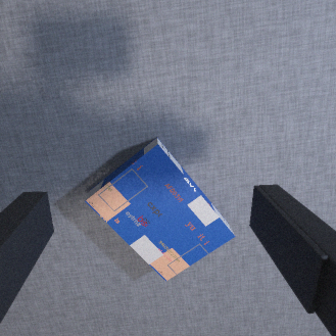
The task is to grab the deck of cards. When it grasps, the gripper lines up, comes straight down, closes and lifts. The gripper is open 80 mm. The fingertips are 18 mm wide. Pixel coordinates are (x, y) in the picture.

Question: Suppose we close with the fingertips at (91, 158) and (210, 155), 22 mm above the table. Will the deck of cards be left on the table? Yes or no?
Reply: Yes
